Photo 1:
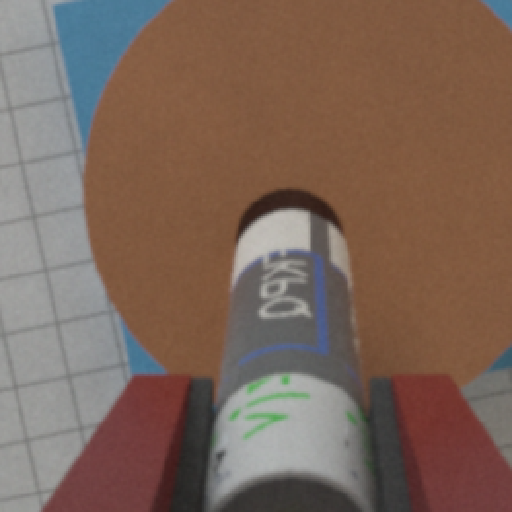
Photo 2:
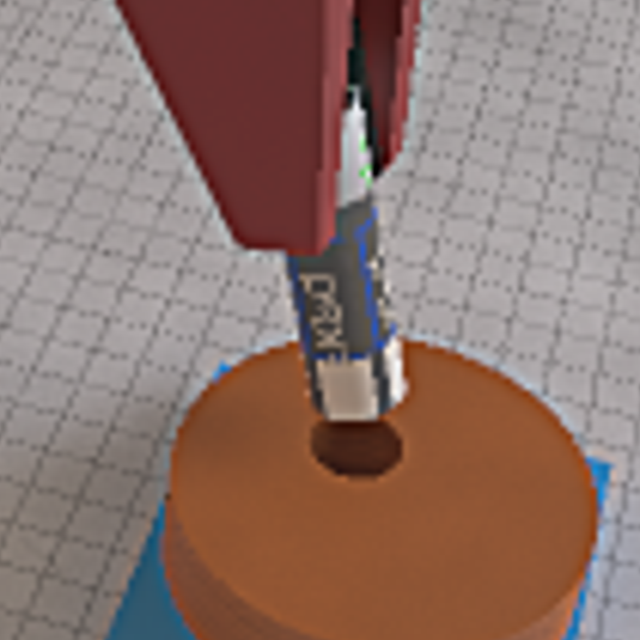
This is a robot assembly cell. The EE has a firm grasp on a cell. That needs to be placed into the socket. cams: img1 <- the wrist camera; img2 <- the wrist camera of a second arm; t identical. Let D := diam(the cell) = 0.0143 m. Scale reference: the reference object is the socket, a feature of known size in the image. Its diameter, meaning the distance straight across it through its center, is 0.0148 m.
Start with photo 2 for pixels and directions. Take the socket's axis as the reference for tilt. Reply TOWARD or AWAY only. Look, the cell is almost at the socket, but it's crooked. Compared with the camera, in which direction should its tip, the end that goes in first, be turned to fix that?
AWAY

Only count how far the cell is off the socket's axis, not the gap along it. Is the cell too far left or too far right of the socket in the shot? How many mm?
Left, 1.1 mm

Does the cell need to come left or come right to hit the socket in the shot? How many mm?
Right, 1.1 mm

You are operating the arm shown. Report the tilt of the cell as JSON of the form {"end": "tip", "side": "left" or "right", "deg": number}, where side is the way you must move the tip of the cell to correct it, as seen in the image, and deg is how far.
{"end": "tip", "side": "left", "deg": 17}

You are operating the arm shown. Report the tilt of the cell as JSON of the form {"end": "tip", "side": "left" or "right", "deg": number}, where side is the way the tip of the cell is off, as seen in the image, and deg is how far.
{"end": "tip", "side": "right", "deg": 17}
